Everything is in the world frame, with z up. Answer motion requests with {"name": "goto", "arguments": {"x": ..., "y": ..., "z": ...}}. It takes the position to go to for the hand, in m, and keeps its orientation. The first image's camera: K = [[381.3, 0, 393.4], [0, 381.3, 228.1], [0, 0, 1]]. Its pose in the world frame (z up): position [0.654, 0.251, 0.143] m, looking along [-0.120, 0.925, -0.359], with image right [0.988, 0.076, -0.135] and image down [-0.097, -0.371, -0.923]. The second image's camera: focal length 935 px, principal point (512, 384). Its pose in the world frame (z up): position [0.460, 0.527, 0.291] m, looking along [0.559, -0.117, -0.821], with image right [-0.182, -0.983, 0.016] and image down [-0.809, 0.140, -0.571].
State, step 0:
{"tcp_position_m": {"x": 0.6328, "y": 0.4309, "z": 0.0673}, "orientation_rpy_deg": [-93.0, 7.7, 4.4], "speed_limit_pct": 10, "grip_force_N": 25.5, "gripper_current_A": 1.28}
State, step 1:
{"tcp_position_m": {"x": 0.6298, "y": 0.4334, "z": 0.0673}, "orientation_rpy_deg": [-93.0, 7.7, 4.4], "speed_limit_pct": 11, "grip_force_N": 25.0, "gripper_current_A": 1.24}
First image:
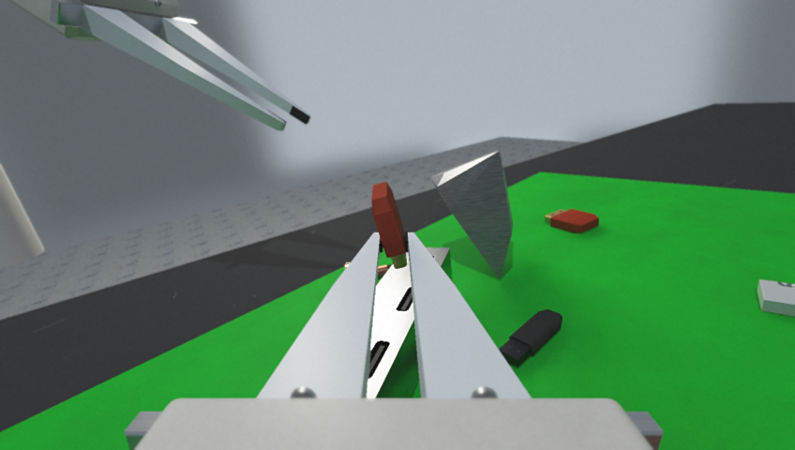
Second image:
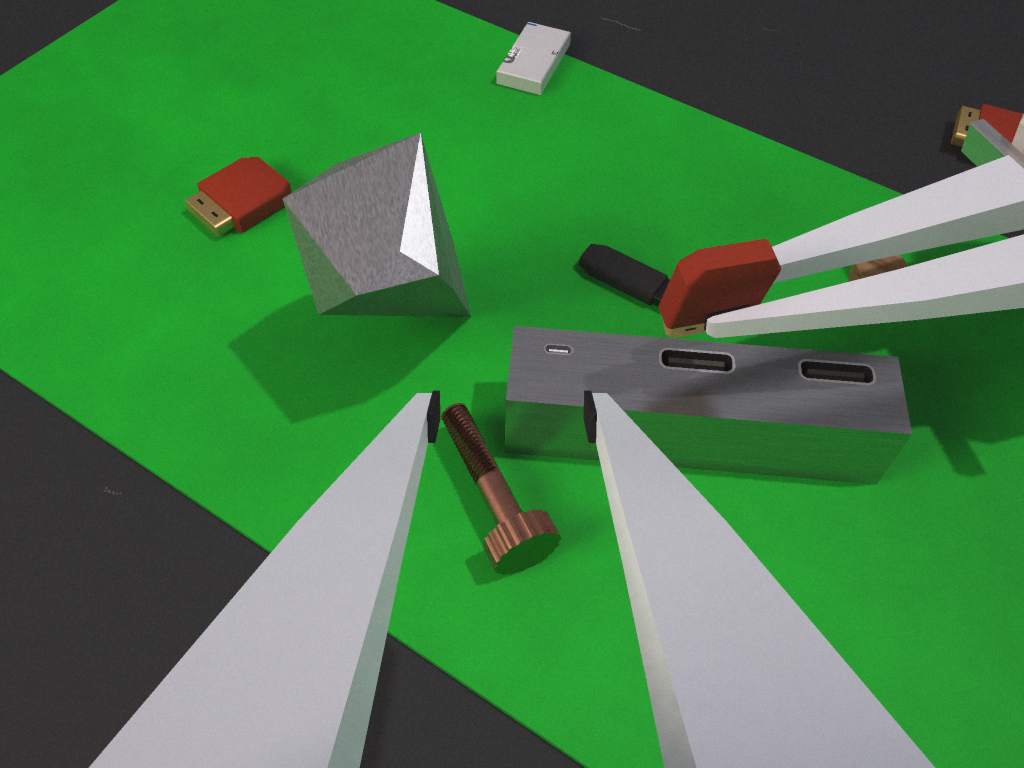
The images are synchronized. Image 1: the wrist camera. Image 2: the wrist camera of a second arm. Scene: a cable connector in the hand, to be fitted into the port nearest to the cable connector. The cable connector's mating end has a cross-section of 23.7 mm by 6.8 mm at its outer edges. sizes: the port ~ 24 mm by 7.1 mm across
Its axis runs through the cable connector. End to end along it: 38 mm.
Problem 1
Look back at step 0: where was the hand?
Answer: {"x": 0.6328, "y": 0.4309, "z": 0.0673}
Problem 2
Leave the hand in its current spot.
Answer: {"name": "goto", "arguments": {"x": 0.6298, "y": 0.4334, "z": 0.0673}}
